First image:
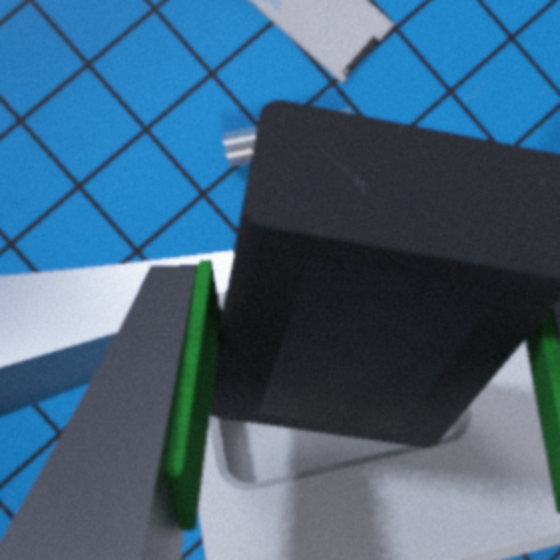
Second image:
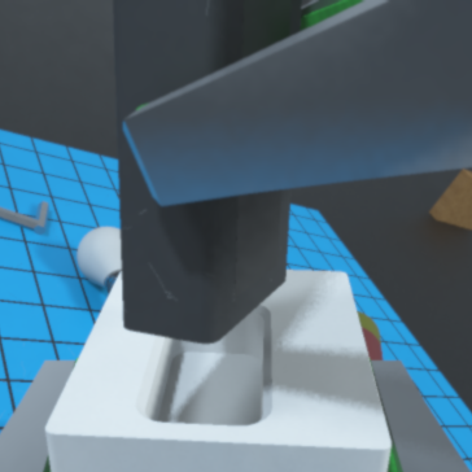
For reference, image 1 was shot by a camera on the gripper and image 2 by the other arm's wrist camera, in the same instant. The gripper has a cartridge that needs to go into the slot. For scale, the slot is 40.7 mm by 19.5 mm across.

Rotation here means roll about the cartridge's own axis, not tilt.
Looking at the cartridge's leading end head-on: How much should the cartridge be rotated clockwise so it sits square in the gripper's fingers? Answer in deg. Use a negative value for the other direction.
+7
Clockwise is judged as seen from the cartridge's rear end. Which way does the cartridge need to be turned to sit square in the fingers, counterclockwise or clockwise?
Counterclockwise
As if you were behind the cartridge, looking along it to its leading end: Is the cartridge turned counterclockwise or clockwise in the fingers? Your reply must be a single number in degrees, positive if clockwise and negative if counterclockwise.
+7
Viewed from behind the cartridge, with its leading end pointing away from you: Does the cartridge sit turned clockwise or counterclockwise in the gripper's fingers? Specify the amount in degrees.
7° clockwise
